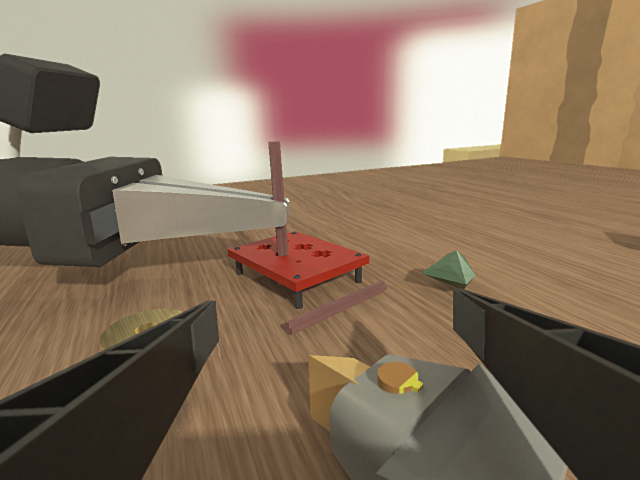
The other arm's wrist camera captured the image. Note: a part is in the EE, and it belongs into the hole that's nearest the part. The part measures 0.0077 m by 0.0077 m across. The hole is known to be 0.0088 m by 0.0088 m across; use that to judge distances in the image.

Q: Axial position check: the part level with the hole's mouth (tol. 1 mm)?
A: yes
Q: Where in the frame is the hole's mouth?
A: (280, 253)
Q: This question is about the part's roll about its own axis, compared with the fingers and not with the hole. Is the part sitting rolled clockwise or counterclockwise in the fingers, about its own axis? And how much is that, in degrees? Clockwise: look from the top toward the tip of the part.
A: Can't tell exactly from this view: probably between 45° clockwise and 2° clockwise. I'd look again from closer, or from another side.
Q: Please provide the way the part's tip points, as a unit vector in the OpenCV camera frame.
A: [0.05, 0.95, 0.30]
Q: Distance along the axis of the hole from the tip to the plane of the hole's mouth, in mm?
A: 0 mm
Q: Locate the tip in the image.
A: (283, 254)
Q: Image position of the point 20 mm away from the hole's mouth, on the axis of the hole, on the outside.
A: (278, 227)
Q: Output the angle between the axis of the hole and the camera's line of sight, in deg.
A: 70
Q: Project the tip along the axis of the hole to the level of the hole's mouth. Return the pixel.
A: (283, 255)
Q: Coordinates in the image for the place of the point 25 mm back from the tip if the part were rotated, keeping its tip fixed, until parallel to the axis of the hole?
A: (280, 221)
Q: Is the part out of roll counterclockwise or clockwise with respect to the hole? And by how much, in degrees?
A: Can't tell exactly from this view: probably between 13° counterclockwise and 56° counterclockwise. I'd look again from closer, or from another side.
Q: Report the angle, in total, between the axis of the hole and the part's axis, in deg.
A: 1
